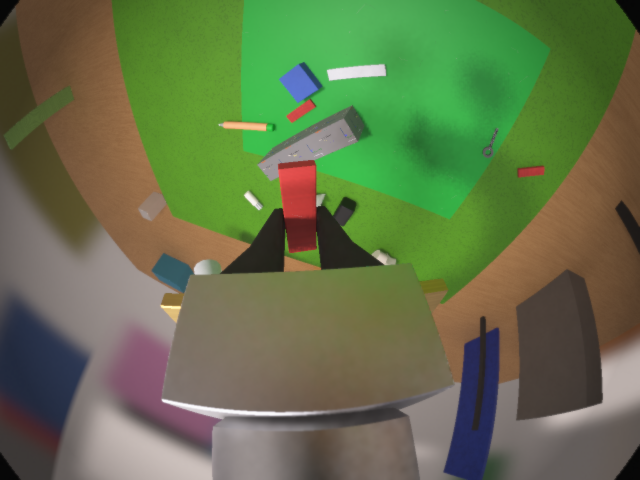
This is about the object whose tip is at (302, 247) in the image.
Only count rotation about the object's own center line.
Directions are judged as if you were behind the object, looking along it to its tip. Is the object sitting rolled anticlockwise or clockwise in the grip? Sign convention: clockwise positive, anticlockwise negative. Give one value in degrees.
-6.2
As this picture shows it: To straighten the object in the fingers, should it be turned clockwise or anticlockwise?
clockwise
